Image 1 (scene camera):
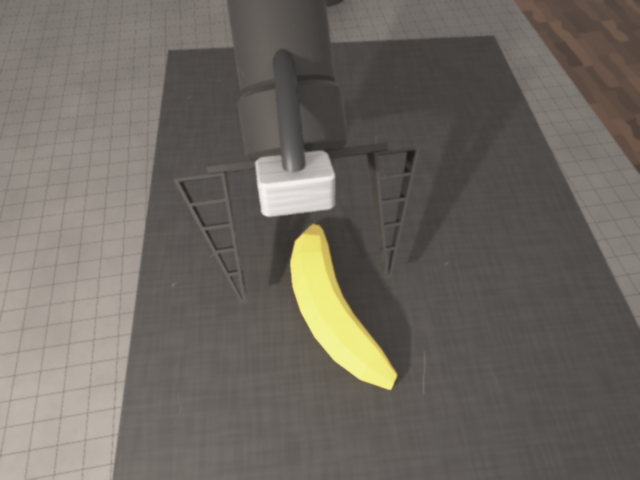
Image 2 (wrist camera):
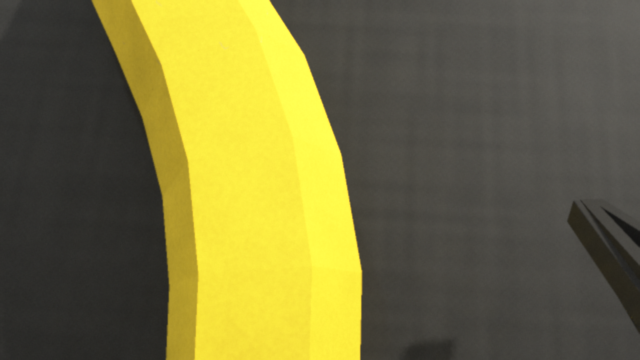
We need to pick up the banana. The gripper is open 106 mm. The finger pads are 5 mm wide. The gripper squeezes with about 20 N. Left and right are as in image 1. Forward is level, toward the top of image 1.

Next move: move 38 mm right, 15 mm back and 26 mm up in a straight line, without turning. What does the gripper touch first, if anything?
Nothing
